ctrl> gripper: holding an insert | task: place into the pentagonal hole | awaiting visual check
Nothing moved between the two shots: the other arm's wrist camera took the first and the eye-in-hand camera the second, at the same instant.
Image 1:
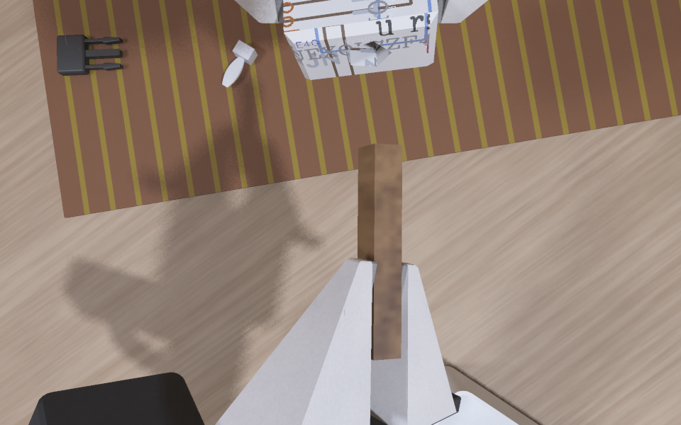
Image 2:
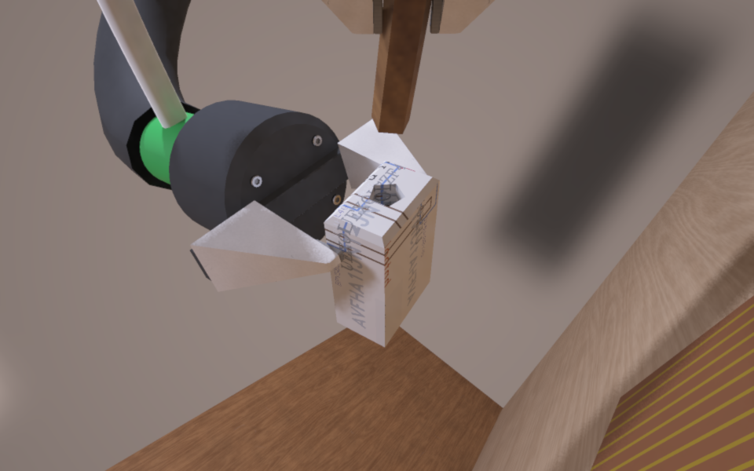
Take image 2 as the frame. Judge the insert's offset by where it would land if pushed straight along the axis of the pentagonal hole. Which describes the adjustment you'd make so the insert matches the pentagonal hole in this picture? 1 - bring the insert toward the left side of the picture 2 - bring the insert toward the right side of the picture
1

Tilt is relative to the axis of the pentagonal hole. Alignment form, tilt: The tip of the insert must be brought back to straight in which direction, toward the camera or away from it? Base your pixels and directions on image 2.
The tip must be brought back 9° toward the camera.

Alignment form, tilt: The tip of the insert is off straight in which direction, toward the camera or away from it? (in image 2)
The tip is off straight by 9° away from the camera.

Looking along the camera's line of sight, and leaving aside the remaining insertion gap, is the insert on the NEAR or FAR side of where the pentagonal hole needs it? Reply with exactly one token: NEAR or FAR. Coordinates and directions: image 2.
FAR

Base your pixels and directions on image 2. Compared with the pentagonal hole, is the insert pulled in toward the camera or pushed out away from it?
Pushed out

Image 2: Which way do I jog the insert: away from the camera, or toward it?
toward

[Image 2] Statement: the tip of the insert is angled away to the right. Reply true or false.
false

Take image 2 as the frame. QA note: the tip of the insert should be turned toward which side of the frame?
Right

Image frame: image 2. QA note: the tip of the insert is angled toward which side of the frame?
Left
